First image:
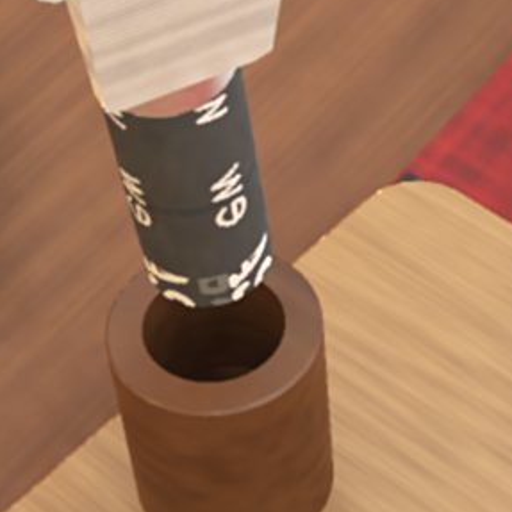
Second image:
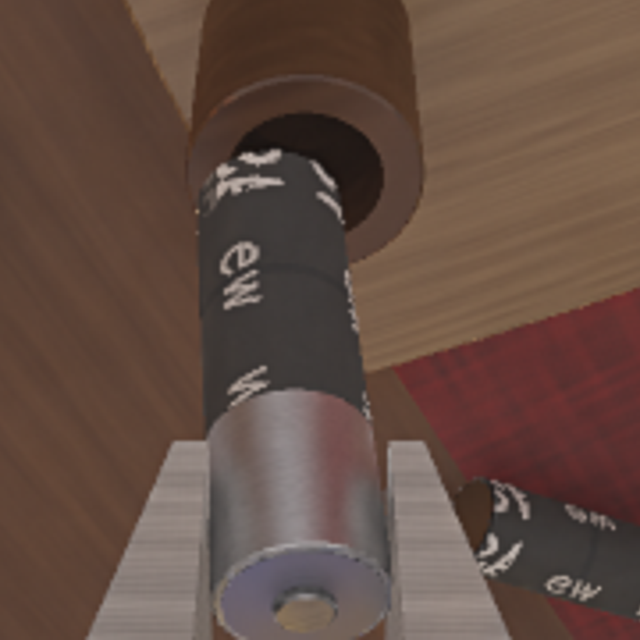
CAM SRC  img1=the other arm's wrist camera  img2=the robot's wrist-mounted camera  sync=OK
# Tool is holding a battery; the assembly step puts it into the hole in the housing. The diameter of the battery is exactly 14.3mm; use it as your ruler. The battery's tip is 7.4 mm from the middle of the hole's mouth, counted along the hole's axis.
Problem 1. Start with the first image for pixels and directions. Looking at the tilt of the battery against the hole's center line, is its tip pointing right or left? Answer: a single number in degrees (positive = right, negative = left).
3
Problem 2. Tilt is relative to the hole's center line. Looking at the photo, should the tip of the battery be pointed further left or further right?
It should be pointed further left.
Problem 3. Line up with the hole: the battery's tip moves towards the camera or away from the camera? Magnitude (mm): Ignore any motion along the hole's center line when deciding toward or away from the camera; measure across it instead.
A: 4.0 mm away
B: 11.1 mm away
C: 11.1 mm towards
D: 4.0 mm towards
D
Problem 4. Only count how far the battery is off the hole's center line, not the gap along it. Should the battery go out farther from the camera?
No
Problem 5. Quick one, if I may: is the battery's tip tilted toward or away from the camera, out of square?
Away
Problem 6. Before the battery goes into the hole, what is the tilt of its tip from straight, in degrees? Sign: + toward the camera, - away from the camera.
-6°
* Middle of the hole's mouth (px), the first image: (213, 325)
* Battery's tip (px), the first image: (208, 255)
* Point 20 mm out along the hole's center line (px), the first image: (196, 205)
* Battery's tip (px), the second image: (267, 205)
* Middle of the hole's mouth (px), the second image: (304, 179)
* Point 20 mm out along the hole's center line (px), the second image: (303, 296)
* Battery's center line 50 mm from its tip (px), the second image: (304, 602)
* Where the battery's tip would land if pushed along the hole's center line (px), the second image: (269, 164)
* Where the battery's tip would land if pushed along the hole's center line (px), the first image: (214, 297)
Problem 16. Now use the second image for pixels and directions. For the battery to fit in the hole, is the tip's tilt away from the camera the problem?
No
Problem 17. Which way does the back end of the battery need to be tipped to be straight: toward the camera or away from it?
The back end needs to be tipped toward the camera.
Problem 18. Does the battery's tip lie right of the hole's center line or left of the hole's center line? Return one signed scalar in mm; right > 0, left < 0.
-3.7
